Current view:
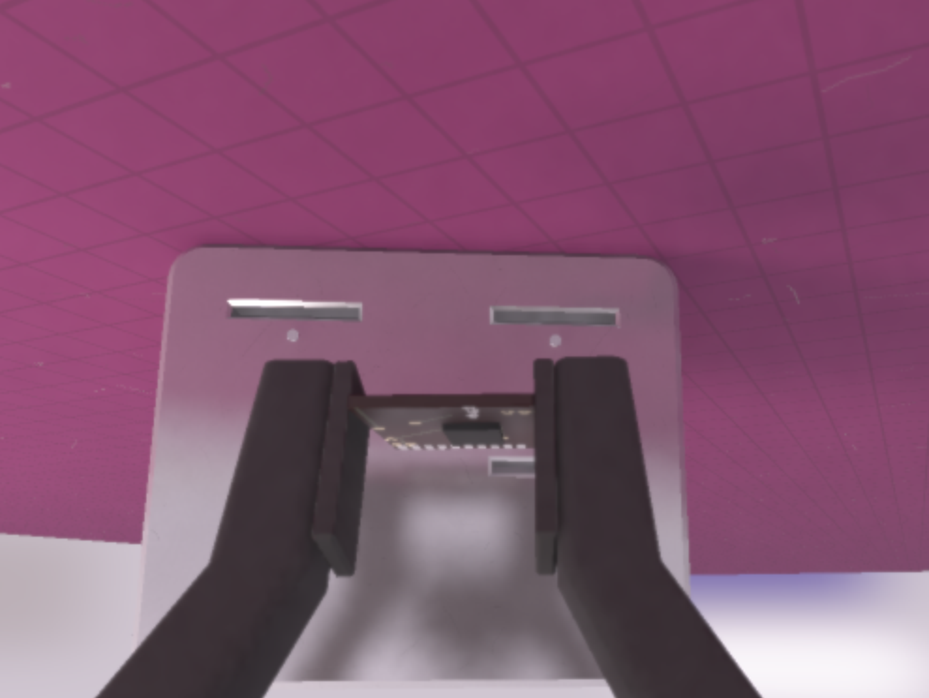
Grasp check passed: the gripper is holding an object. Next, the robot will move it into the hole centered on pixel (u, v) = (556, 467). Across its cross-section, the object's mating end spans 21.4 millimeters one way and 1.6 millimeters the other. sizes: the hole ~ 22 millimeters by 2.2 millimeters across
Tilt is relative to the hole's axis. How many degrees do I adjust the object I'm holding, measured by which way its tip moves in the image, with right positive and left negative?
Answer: -4°
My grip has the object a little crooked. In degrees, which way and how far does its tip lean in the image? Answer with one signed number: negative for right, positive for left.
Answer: -4°
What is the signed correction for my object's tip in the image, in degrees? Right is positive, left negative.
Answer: -4°
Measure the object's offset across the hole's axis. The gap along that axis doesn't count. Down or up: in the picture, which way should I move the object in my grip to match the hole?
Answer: down
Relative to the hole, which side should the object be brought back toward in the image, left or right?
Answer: Right
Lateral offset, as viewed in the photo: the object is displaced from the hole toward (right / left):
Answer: Left
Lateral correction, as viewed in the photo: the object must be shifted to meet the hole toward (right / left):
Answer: Right
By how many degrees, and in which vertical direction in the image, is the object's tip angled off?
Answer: 2° up
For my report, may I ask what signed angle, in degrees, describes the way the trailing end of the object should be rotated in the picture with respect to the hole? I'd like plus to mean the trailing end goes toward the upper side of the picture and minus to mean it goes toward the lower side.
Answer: +2°
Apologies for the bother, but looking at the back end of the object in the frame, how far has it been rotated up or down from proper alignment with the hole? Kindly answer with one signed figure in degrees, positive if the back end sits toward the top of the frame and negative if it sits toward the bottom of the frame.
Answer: -2°
